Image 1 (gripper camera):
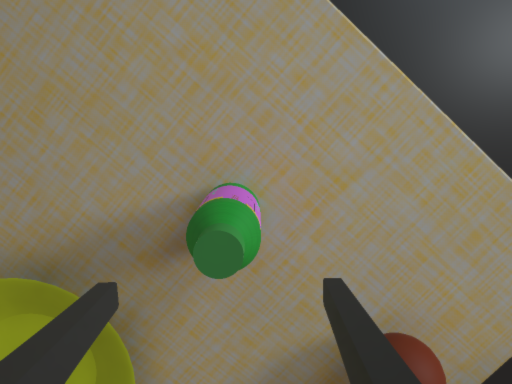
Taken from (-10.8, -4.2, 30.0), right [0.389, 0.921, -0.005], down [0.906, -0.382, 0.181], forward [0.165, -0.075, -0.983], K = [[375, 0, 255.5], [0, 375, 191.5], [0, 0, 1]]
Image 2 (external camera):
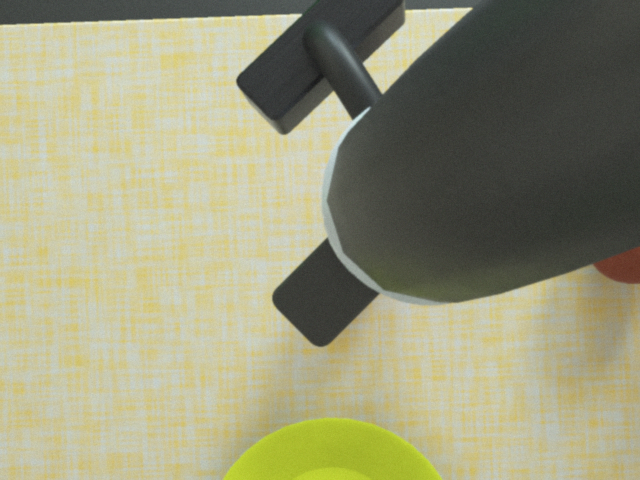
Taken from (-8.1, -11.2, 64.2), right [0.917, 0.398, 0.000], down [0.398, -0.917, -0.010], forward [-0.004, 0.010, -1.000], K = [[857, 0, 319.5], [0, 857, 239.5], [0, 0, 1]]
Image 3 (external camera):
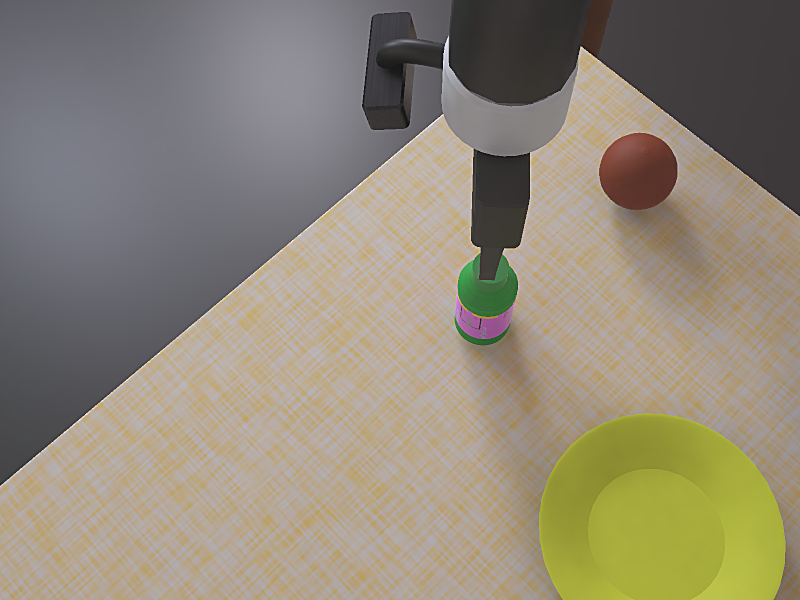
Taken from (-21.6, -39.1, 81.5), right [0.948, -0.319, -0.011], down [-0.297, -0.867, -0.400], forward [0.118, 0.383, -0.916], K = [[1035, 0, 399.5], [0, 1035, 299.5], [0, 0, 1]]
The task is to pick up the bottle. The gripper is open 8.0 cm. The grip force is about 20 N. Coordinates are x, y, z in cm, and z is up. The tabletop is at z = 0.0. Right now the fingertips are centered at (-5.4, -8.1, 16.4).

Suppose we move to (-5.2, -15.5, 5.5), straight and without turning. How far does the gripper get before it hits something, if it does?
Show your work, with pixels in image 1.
Path of the gripper's tip: (220, 292) to (139, 263)
Height above the table: 16.4 cm to 5.5 cm
After 7.3 cm, a finger hits the bottle at (236, 272).
Answer: About 7.3 cm

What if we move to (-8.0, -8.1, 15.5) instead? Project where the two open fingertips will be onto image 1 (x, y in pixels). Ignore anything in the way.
(96, 227) and (295, 223)

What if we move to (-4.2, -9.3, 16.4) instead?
(105, 330) and (306, 326)

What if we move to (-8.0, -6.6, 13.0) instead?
(148, 200) and (320, 196)
